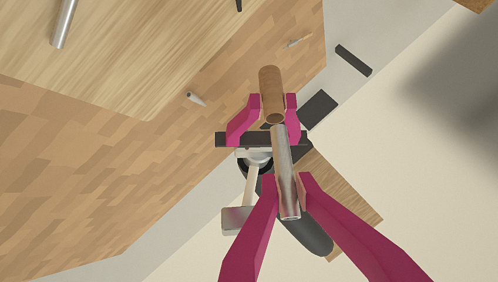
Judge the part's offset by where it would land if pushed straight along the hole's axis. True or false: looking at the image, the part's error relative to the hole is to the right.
True

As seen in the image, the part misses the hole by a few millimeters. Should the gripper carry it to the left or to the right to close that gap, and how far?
To the left, 2 mm

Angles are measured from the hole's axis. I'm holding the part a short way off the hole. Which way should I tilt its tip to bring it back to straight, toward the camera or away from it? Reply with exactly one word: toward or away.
away

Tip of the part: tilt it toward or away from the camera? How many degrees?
Away, 4°

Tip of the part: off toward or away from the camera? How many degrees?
Toward, 4°
